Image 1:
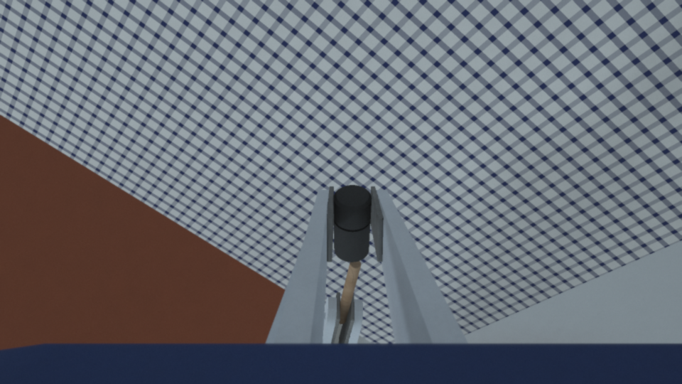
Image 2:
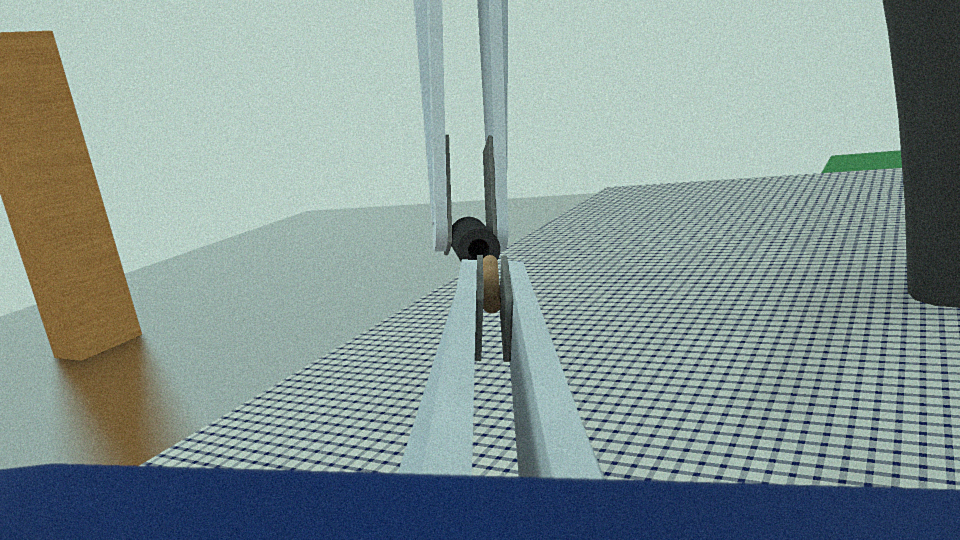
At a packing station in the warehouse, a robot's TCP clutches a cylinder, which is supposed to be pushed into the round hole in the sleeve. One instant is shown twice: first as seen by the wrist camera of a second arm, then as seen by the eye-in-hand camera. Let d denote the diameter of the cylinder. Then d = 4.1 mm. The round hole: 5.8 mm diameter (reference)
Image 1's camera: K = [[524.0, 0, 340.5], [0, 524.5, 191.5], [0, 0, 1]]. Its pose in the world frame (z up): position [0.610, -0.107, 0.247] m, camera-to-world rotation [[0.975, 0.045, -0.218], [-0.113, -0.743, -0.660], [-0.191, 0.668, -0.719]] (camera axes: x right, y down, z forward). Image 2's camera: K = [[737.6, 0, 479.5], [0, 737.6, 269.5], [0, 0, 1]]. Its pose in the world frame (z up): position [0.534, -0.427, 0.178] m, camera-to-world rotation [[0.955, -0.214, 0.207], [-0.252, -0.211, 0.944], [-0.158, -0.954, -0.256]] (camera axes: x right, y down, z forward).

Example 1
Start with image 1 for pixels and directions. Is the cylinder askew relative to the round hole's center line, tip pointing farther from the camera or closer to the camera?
closer
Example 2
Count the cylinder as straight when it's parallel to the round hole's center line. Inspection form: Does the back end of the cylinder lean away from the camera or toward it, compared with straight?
The back end leans 2.6° away from the camera.
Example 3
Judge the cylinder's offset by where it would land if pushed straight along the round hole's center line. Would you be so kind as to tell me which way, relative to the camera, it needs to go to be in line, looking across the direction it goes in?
Toward the camera
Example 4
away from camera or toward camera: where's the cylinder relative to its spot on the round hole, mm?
away from camera, 1.7 mm
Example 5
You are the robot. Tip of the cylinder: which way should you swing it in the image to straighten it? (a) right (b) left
b
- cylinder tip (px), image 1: [355, 263]
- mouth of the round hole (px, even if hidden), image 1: [351, 248]
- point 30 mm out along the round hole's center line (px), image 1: [350, 303]
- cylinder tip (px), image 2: [489, 262]
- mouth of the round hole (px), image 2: [479, 249]
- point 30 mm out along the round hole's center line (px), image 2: [497, 273]
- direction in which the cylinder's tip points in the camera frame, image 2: [0.00, -0.25, 0.97]
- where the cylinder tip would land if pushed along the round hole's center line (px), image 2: [484, 255]
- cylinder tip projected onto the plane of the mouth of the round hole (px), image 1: [356, 245]
